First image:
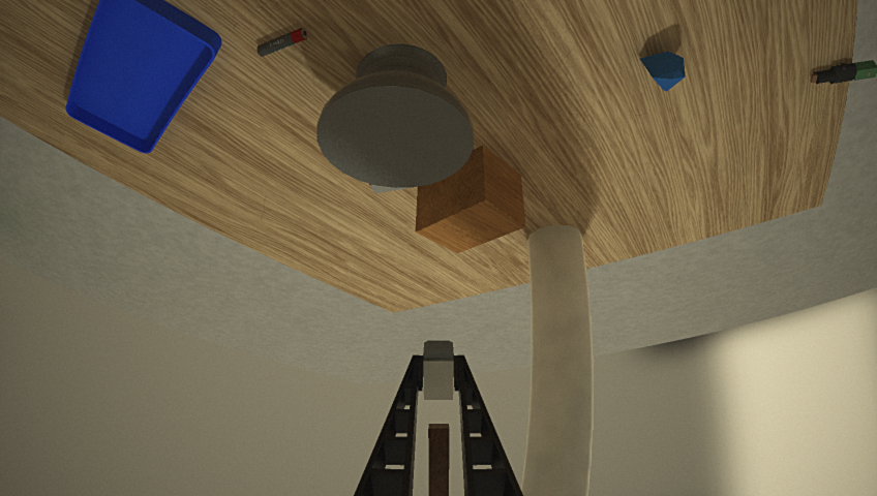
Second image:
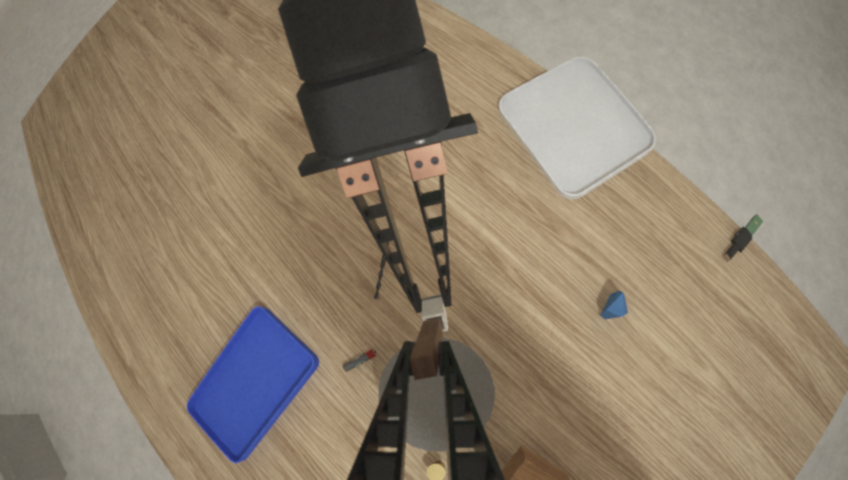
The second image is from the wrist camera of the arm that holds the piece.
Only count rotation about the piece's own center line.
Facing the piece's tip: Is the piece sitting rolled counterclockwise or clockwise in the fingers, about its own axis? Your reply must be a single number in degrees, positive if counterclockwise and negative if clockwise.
-13
